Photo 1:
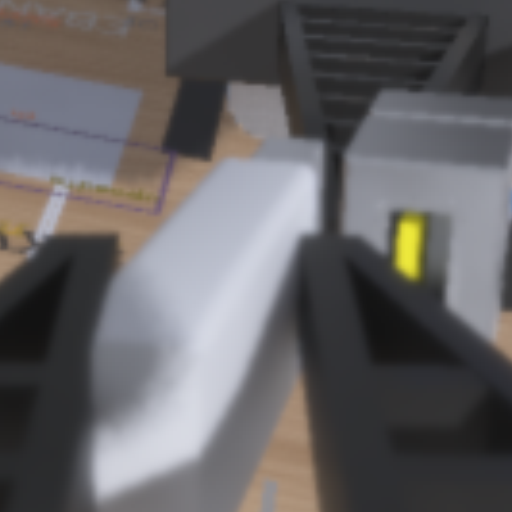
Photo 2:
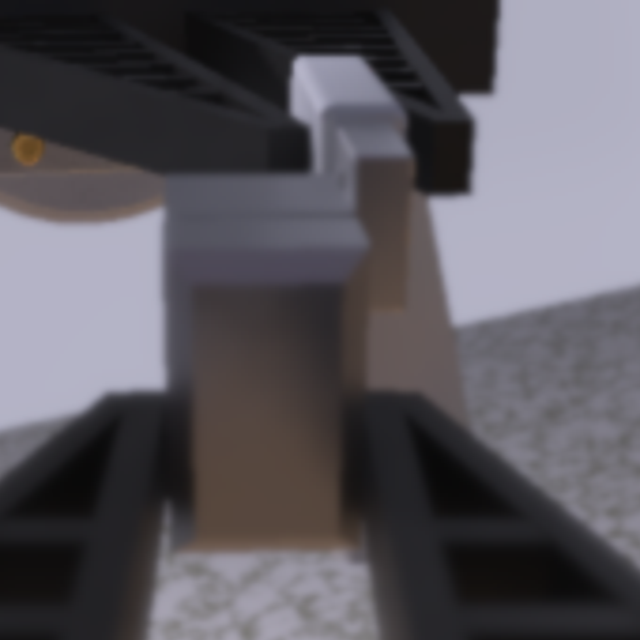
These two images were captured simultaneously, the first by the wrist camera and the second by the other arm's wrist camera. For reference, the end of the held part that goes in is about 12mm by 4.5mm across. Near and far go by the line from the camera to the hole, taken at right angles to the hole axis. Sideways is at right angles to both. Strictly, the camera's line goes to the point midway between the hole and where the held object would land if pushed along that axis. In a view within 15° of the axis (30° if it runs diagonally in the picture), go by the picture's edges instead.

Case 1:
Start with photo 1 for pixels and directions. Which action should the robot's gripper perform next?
Tilt the held part's rear end 2 degrees farther from the camera, pivoting on its tip. Shift the held part 11 mm right and 1 mm farther from the camera. Then slide it straight in.
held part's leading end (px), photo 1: [292, 214]
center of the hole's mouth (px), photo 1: [415, 287]
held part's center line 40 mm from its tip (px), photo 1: [162, 422]
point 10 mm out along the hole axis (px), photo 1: [399, 336]
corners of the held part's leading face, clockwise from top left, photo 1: [265, 136], [324, 140], [318, 291], [261, 286]
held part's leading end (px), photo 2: [380, 235]
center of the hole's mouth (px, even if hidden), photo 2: [250, 305]
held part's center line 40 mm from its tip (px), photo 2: [324, 127]
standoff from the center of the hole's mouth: 0 mm
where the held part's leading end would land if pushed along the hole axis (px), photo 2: [381, 237]
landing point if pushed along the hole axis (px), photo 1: [293, 213]

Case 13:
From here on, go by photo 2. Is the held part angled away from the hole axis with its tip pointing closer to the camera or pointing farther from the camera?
farther

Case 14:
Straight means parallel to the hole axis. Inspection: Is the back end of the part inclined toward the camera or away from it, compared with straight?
The back end is inclined 2° toward the camera.

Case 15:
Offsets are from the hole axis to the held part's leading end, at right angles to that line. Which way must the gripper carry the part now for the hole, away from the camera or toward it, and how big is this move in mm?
Away from the camera, 2 mm.
